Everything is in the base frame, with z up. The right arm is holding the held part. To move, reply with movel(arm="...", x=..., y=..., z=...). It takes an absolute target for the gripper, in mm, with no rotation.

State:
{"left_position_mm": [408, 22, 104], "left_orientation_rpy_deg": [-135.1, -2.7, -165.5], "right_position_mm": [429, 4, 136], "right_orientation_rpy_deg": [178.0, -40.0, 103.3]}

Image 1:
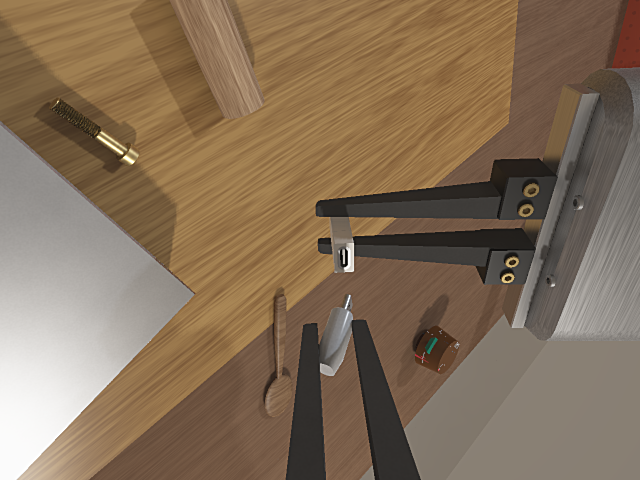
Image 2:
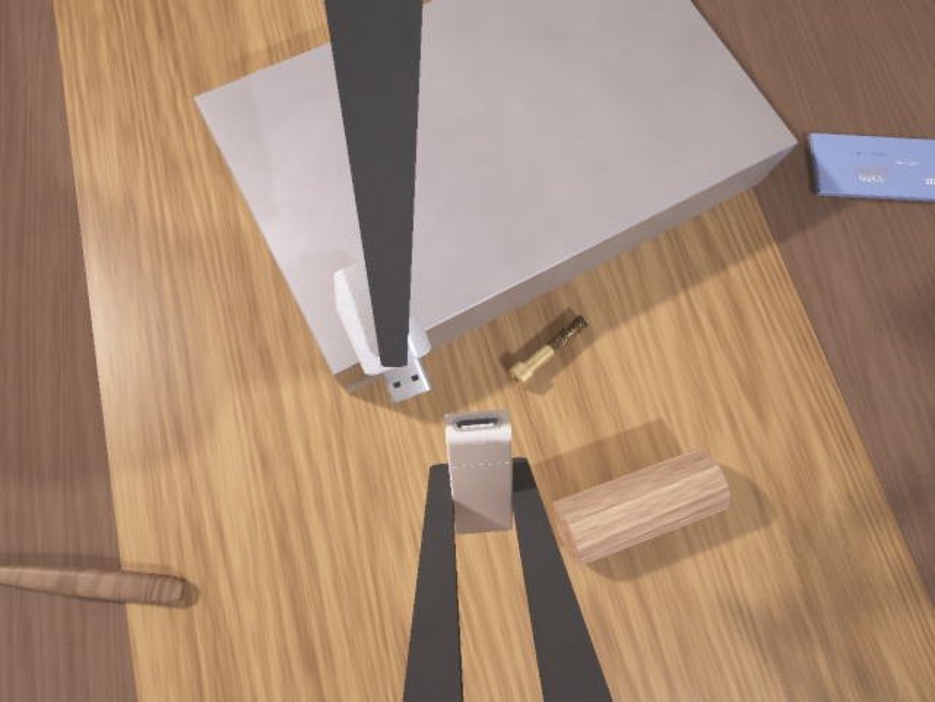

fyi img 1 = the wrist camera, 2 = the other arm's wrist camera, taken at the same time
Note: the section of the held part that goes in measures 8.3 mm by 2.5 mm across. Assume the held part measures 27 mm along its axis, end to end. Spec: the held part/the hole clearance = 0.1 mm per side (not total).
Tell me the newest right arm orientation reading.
[178.0, -40.0, 103.3]
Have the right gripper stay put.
movel(arm="right", x=429, y=4, z=136)
